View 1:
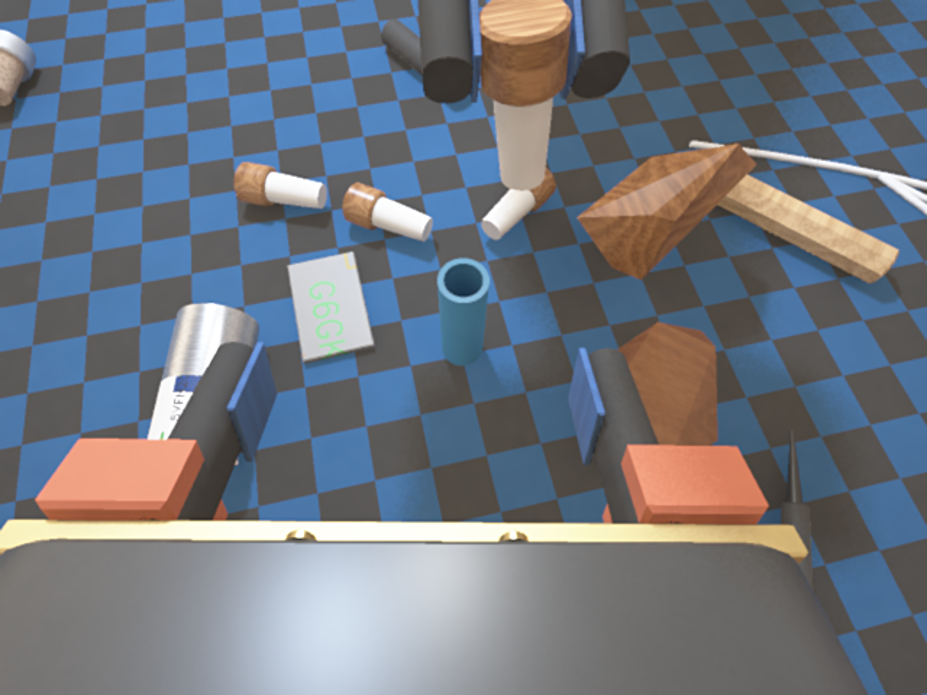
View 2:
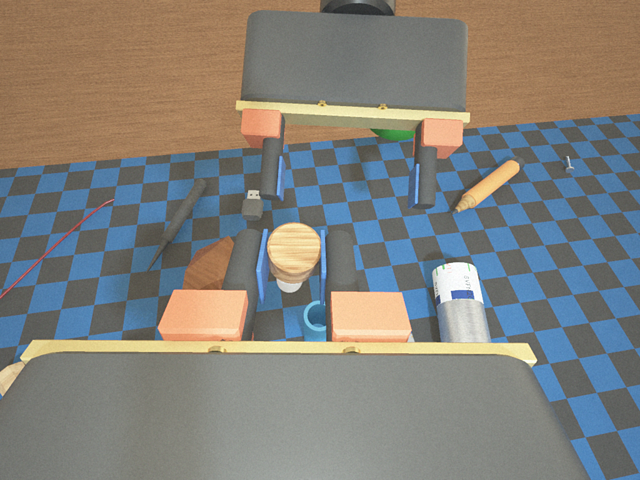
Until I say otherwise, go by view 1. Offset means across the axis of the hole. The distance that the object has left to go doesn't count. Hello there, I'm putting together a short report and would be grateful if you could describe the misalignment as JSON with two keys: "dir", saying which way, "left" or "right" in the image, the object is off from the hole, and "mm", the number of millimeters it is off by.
{"dir": "right", "mm": 16}

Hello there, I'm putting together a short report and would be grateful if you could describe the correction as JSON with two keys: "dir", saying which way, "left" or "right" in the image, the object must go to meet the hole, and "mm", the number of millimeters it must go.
{"dir": "left", "mm": 16}

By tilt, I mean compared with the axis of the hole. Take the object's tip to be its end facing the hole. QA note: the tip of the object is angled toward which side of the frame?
Right

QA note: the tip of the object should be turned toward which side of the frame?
Left

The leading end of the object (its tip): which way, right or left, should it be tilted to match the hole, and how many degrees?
Left, 6°

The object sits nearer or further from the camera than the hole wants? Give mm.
Further, 2 mm.

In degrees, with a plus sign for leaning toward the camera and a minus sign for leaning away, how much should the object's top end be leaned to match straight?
+6°

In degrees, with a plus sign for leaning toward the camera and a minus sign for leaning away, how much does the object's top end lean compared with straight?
-6°

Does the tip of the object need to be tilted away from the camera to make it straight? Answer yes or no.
yes
